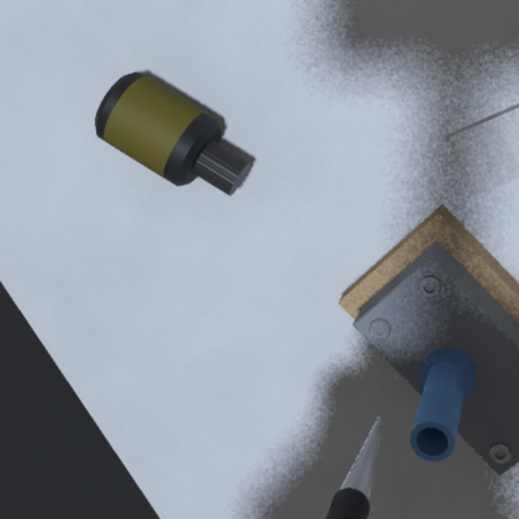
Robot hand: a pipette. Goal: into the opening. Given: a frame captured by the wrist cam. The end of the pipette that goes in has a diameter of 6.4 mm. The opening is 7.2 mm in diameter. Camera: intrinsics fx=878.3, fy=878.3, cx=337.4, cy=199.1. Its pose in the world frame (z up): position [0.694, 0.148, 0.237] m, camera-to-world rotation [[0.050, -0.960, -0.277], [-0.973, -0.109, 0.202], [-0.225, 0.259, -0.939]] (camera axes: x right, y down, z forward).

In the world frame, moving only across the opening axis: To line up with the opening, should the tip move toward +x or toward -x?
-x
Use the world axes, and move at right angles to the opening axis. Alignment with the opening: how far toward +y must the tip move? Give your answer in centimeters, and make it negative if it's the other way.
-1.2
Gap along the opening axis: 0.0 cm
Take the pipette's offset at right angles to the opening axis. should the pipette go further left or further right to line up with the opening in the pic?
further right
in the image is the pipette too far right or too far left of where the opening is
too far left
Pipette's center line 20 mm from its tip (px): (362,470)
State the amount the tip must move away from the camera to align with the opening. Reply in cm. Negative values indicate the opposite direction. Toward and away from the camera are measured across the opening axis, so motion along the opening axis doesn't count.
0.2
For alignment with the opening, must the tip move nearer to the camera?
No
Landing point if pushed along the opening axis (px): (380,418)
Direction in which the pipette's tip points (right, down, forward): [0.23, -0.31, 0.92]
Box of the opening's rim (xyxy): [416, 427, 448, 455]
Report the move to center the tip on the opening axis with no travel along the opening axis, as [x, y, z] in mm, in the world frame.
[-3.8, -12.1, 0.0]
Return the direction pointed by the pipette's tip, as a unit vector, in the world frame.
[0.05, 0.00, -1.00]
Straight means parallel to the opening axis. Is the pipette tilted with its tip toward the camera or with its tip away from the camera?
It's tilted 3° with its tip toward the camera.
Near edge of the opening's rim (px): (436,428)
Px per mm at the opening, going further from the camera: 3.9
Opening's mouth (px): (432,441)
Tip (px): (380,418)
